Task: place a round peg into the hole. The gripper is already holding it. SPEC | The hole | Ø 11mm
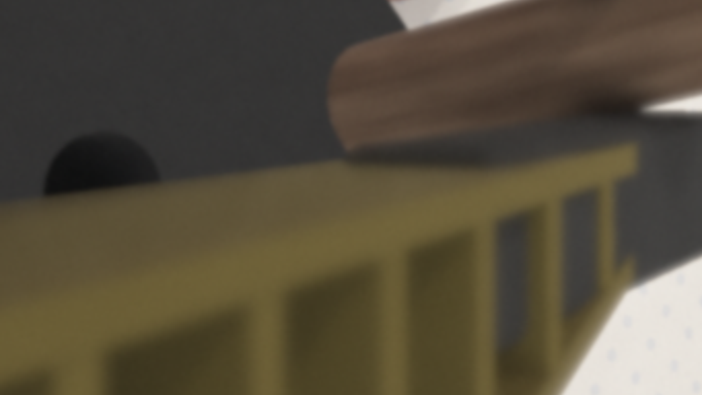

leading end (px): (362, 109)
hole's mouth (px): (104, 192)
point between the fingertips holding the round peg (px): (668, 37)
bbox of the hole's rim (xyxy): [43, 131, 161, 254]
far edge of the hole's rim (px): (160, 181)
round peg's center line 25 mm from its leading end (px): (634, 37)
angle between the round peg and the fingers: 78 degrees
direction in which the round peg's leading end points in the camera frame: [-0.82, 0.21, 0.53]
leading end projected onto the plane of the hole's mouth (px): (153, 150)
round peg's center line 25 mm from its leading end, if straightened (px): (586, 65)
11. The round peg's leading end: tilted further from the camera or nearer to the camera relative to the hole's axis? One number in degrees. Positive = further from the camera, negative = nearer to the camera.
-12
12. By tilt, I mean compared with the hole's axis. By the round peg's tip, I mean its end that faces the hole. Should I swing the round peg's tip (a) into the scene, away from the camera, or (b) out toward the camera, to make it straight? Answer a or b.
a
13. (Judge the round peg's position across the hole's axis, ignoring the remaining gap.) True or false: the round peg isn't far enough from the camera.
False
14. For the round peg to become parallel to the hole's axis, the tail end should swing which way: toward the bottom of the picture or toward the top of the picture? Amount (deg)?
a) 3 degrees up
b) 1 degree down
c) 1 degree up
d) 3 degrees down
d
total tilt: 13 degrees
